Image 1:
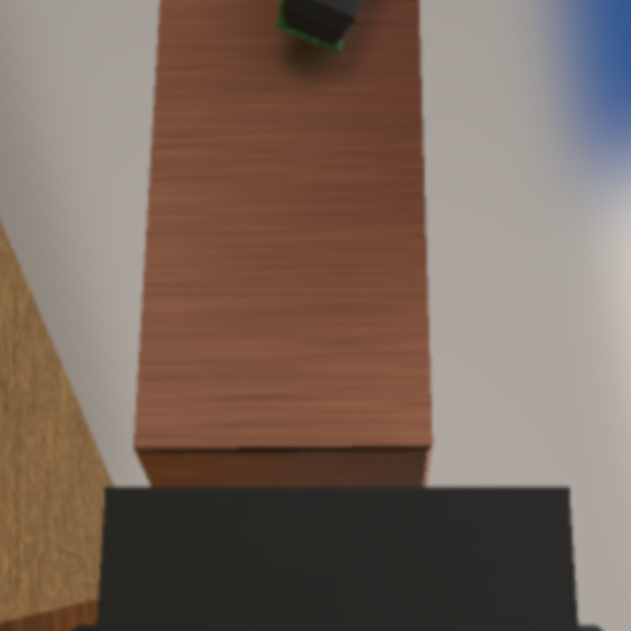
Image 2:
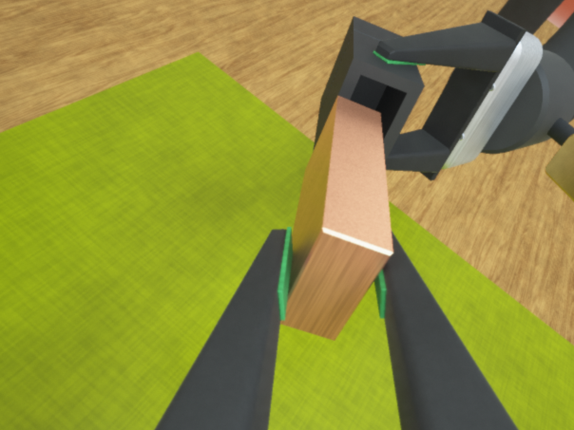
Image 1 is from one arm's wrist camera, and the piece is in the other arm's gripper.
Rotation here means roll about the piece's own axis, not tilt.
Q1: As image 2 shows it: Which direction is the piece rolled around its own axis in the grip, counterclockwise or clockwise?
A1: Clockwise
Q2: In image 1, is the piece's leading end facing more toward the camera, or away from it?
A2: Toward
